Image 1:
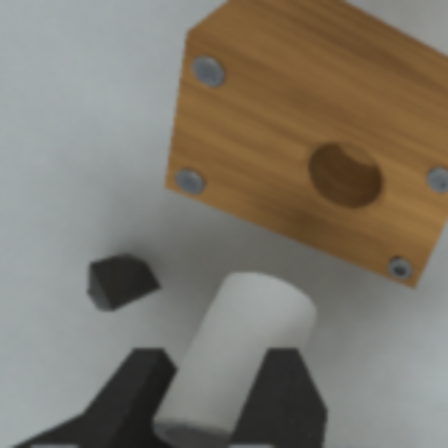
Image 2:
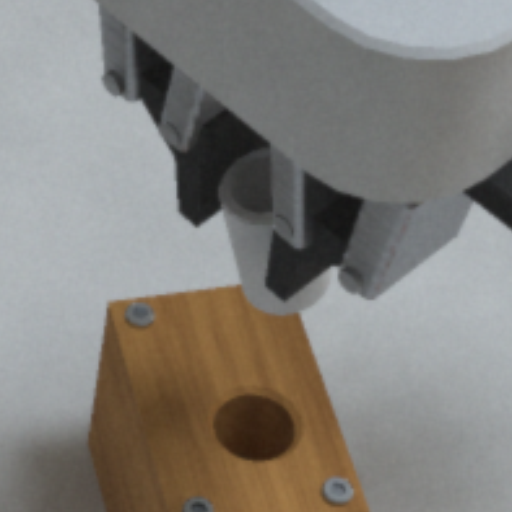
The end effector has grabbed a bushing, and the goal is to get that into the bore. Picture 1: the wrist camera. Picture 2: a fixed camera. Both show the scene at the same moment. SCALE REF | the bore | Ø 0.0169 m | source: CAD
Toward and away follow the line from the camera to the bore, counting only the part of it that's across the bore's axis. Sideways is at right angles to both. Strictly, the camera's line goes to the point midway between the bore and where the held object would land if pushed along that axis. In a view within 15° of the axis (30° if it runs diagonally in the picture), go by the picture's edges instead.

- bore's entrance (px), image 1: (344, 179)
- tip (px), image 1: (270, 300)
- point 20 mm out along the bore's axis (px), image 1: (319, 225)
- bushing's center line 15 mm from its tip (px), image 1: (239, 369)
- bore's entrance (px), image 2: (255, 423)
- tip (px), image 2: (286, 277)
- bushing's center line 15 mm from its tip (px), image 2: (275, 231)
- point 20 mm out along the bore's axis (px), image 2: (270, 365)
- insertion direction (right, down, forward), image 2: [-0.02, 0.56, 0.83]
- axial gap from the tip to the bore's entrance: 46.0 mm
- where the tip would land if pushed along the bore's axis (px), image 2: (249, 419)
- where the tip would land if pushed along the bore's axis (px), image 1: (337, 180)
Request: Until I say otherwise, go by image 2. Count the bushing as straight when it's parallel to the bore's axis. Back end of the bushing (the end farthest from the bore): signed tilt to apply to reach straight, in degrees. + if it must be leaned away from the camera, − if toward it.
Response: 9°
